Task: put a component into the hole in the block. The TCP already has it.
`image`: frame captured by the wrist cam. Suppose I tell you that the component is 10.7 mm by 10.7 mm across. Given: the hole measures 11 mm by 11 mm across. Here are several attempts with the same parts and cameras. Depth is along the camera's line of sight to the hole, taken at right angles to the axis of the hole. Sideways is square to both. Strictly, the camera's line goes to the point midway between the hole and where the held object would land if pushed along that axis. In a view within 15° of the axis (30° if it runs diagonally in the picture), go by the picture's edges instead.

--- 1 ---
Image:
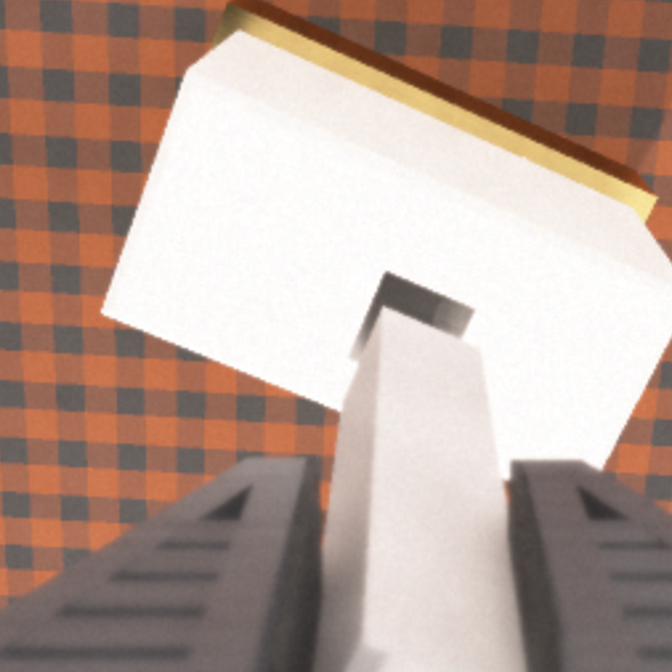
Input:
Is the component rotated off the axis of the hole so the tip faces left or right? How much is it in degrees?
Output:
0 degrees

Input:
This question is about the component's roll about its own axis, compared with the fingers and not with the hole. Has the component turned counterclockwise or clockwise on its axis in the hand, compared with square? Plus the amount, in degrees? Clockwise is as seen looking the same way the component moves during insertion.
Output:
clockwise, 24 degrees

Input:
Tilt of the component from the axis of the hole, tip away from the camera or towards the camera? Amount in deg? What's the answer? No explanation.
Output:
0 degrees

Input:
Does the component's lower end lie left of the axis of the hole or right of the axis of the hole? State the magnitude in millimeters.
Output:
0 mm

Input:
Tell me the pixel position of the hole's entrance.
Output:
(411, 333)

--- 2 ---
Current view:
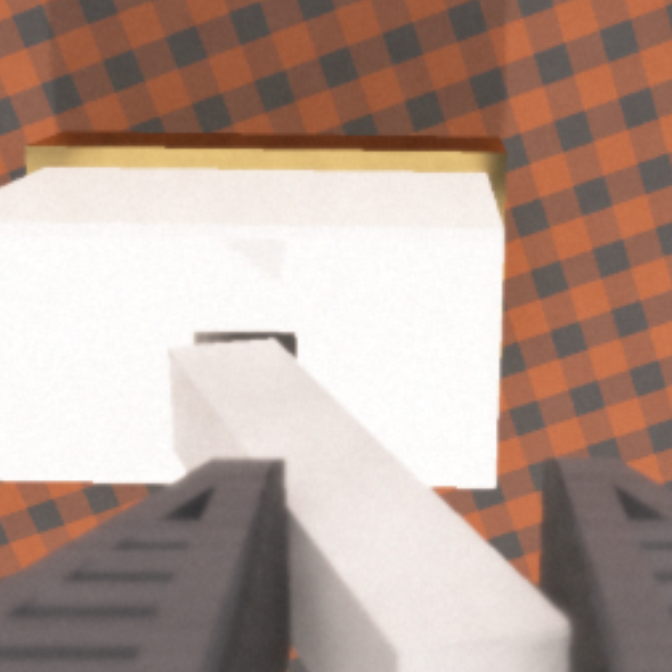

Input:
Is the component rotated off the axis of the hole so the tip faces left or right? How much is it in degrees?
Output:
left, 19 degrees

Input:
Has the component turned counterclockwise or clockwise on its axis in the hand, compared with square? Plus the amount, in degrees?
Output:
clockwise, 1 degree

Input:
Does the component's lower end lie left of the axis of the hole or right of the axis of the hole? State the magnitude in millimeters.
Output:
left, 2 mm

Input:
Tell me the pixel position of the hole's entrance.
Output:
(245, 381)

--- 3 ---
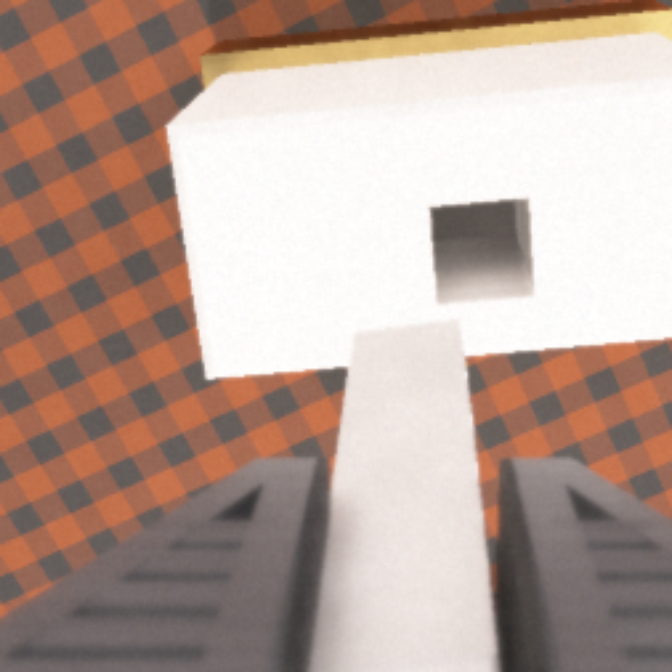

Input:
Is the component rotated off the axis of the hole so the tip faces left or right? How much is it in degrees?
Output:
0 degrees

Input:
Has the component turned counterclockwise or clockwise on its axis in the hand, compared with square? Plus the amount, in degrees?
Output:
counterclockwise, 8 degrees

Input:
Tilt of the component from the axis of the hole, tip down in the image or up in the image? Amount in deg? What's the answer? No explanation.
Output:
0 degrees

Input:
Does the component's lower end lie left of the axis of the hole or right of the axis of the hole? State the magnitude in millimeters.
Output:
left, 7 mm

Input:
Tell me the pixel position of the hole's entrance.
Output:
(482, 252)

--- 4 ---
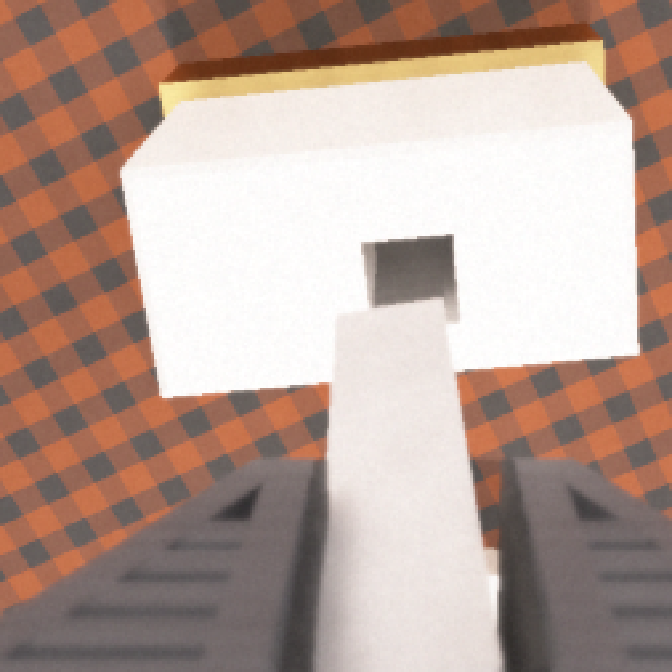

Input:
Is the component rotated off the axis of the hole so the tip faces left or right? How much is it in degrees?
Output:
left, 2 degrees

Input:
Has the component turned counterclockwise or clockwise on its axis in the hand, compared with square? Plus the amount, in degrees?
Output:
counterclockwise, 8 degrees

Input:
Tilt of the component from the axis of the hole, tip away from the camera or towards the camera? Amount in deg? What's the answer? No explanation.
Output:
towards, 1 degree

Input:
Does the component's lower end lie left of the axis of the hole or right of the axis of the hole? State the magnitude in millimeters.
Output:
left, 2 mm

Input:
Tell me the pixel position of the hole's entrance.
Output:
(411, 283)

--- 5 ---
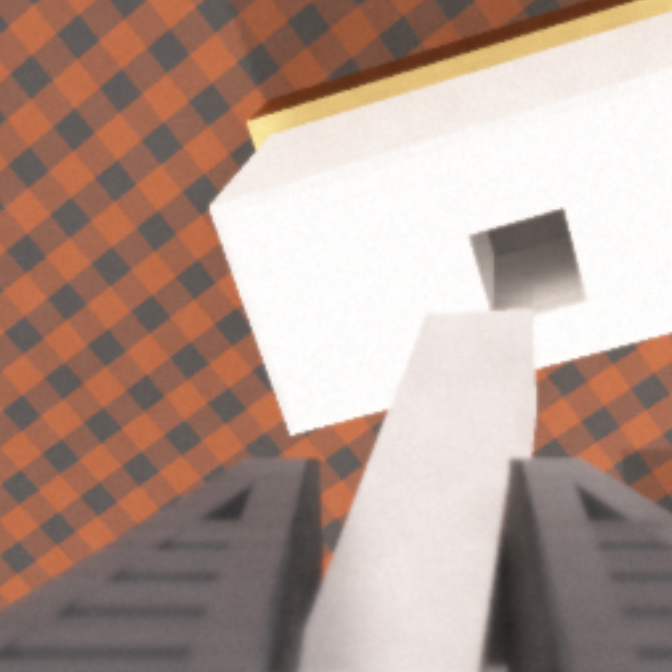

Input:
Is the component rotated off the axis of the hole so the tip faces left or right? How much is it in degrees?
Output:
right, 4 degrees

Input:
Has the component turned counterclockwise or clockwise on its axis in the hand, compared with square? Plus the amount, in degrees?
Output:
counterclockwise, 4 degrees

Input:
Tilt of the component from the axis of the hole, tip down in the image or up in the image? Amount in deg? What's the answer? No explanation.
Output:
up, 1 degree

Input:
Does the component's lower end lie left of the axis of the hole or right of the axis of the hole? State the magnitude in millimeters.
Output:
left, 5 mm

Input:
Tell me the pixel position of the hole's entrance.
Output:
(528, 268)

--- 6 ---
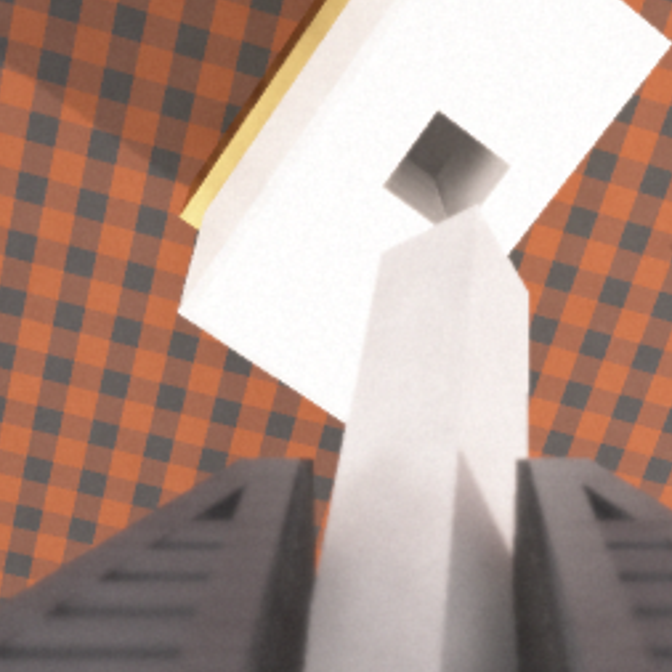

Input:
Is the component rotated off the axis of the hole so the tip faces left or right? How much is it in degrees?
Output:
right, 8 degrees

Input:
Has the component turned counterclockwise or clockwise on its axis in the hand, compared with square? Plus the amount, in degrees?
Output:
counterclockwise, 30 degrees

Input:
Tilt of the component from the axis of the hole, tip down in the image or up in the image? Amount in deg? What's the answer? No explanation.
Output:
up, 11 degrees

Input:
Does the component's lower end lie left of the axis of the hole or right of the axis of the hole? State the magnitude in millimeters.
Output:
left, 2 mm

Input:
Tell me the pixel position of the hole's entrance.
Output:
(446, 176)

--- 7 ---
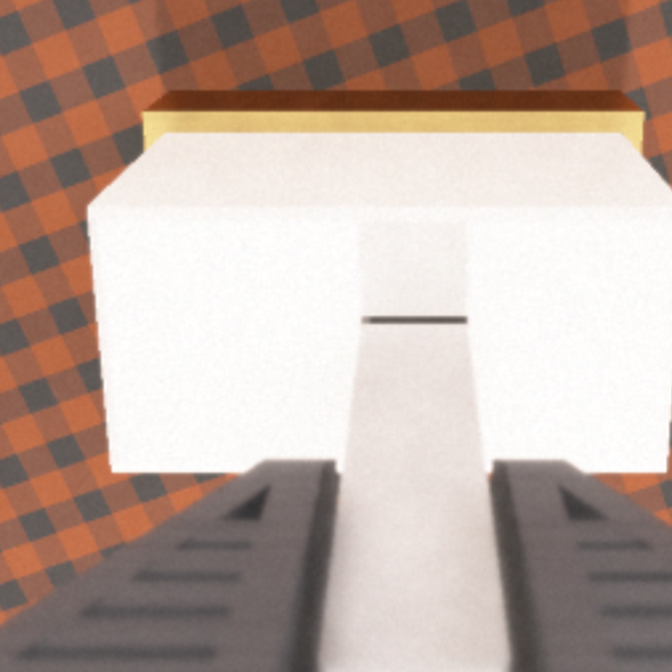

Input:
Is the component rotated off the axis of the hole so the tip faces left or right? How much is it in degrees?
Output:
0 degrees

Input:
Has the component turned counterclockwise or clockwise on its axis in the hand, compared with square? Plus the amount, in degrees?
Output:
0 degrees

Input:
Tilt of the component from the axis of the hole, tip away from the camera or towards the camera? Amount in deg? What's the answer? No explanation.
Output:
0 degrees

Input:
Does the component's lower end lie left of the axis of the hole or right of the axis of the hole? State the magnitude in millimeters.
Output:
0 mm

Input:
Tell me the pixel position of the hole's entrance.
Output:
(414, 368)

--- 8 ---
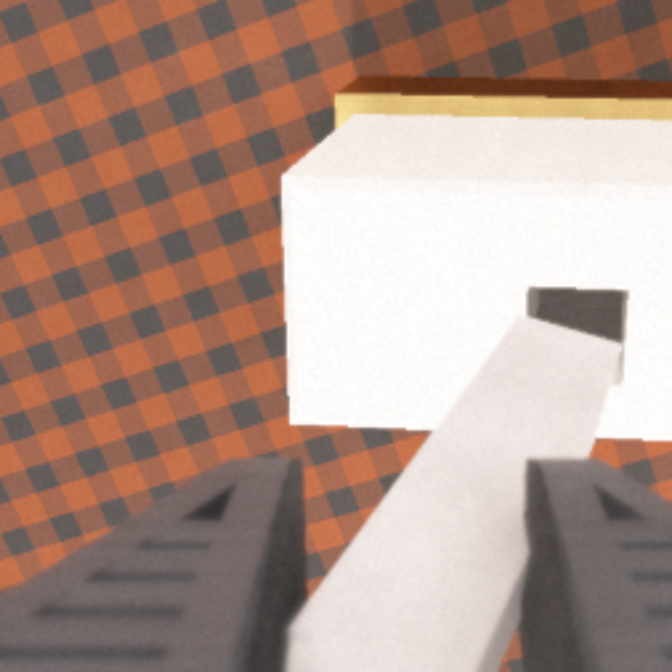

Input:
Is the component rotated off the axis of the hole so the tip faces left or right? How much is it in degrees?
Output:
right, 7 degrees

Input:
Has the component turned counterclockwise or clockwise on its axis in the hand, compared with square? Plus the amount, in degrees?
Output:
clockwise, 12 degrees

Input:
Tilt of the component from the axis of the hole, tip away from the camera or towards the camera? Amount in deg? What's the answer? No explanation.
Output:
0 degrees

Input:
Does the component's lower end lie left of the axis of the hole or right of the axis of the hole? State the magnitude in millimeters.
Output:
left, 1 mm

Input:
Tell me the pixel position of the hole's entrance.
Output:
(575, 337)
